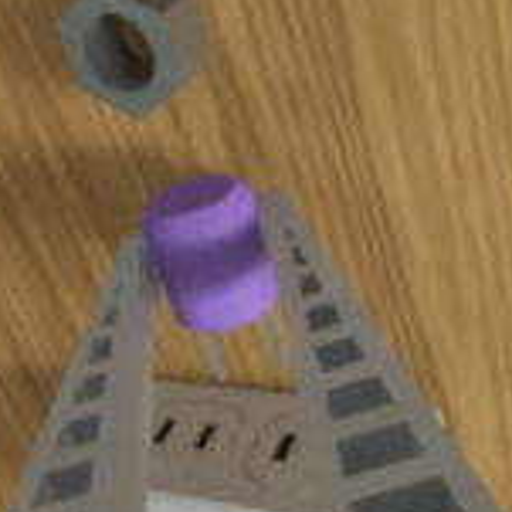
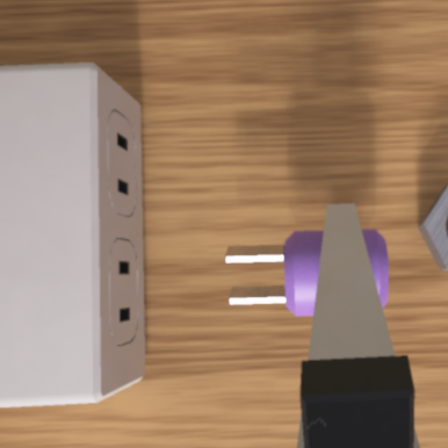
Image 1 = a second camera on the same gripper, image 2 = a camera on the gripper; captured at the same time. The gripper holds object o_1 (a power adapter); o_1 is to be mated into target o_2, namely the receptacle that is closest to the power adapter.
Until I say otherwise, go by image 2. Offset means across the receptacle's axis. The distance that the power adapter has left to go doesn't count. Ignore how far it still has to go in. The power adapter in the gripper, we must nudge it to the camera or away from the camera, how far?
Away from the camera, 4.1 mm.
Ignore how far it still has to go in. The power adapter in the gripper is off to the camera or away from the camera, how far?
To the camera, 4.1 mm.
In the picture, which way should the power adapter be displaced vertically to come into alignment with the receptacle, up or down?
Down
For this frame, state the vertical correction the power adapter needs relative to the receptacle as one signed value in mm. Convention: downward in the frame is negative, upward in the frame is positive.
-3.0 mm
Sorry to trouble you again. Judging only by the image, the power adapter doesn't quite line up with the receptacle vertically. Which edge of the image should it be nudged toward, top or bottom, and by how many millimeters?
Bottom, 3.0 mm
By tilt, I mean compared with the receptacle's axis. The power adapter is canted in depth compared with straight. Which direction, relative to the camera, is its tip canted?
Toward the camera
